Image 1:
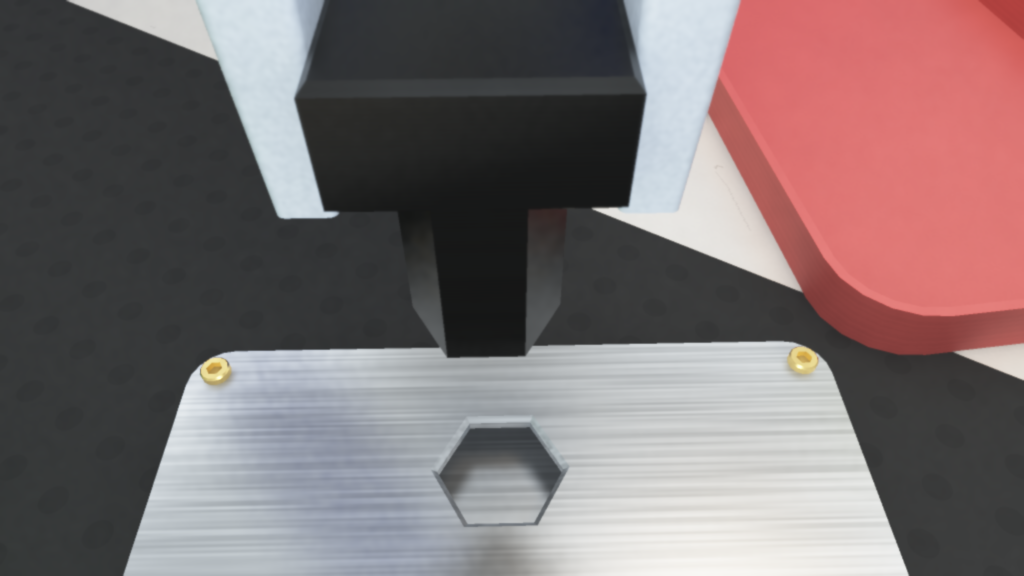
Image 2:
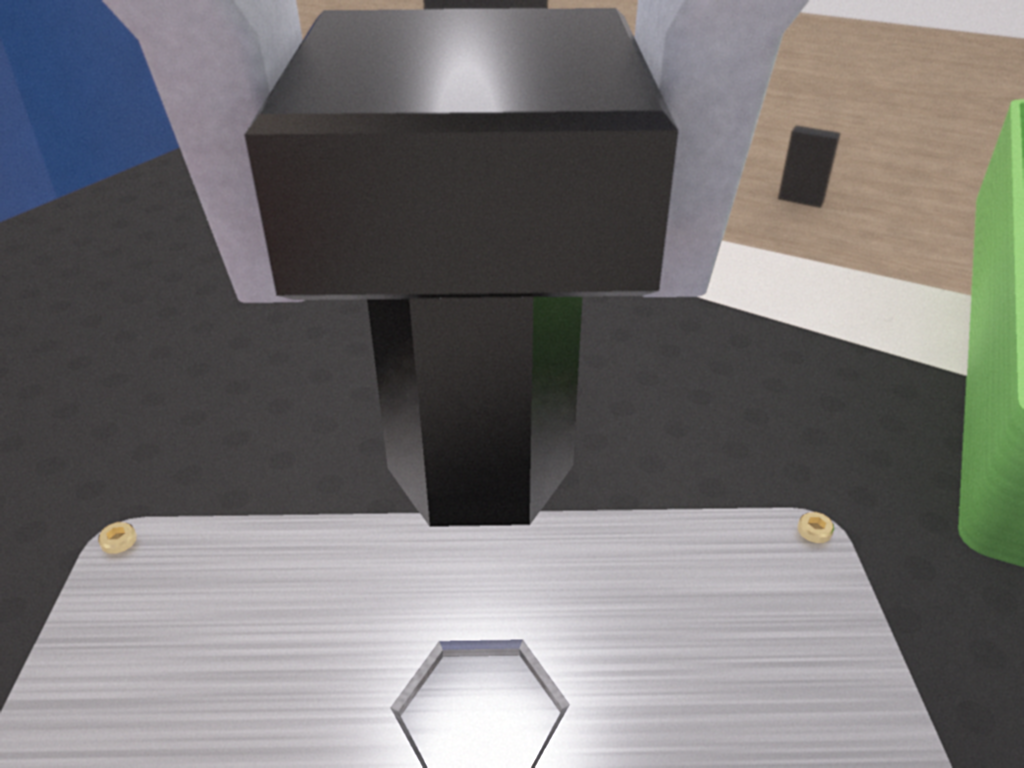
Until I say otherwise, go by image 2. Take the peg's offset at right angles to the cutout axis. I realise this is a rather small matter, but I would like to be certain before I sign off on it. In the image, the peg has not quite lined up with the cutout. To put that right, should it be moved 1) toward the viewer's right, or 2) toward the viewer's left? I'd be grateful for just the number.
2
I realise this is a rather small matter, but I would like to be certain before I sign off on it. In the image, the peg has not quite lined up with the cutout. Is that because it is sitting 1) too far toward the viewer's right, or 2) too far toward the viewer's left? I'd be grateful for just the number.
1
